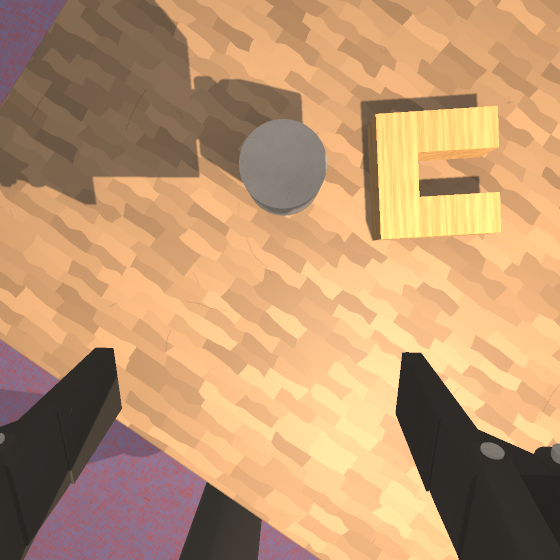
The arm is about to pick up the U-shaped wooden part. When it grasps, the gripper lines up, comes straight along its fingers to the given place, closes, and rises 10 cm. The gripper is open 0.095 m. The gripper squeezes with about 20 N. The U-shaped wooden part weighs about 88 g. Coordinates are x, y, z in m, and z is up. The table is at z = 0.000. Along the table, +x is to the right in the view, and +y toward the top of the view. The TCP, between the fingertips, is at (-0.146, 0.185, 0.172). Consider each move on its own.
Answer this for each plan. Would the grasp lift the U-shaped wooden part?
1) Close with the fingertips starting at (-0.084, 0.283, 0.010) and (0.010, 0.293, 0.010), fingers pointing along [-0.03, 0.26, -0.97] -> Yes
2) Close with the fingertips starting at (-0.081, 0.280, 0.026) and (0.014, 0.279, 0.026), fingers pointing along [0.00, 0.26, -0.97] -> Yes
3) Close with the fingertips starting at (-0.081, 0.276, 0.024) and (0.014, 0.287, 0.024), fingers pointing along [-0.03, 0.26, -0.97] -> Yes
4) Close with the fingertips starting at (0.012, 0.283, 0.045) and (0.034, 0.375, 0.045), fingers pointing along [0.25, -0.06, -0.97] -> No
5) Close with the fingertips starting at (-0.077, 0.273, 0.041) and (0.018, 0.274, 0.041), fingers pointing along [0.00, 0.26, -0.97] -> No
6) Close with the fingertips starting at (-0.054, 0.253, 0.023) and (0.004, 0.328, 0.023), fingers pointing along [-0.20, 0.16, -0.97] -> No
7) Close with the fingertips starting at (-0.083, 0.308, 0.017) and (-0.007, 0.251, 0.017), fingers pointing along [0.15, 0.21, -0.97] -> No
